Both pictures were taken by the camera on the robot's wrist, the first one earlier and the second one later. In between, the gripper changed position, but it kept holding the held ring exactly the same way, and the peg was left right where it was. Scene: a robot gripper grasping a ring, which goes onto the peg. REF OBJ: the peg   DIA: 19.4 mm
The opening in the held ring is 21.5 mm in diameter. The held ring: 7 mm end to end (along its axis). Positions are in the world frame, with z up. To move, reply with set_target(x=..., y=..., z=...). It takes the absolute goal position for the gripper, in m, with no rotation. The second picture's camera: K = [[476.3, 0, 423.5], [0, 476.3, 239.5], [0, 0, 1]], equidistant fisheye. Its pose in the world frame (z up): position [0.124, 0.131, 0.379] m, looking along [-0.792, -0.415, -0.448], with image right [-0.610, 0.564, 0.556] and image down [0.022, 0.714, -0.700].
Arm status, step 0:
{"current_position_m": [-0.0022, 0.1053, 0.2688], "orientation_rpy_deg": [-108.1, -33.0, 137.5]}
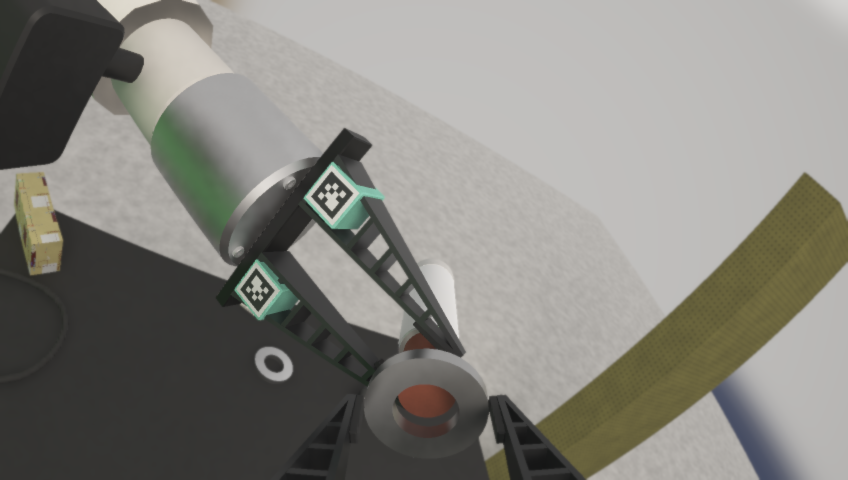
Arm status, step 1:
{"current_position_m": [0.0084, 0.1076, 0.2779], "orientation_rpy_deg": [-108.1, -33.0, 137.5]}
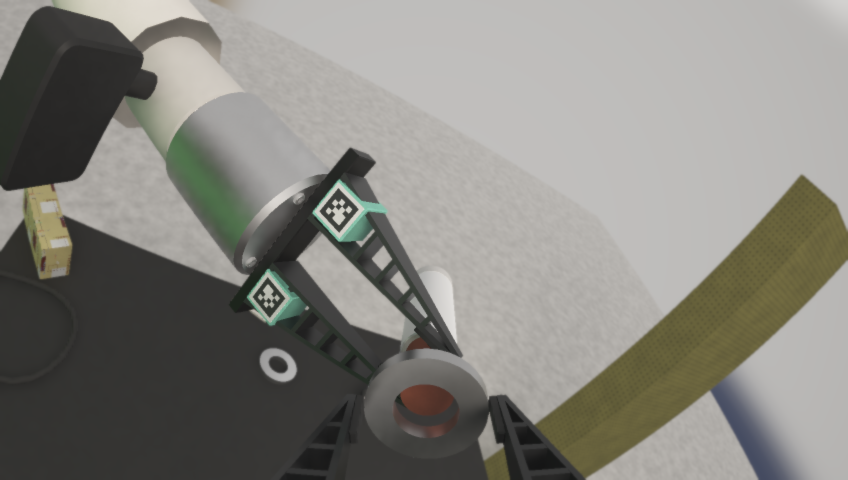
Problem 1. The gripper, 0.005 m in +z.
set_target(x=0.0084, y=0.1076, z=0.2829)

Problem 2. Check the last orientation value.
[-108.1, -33.0, 137.5]
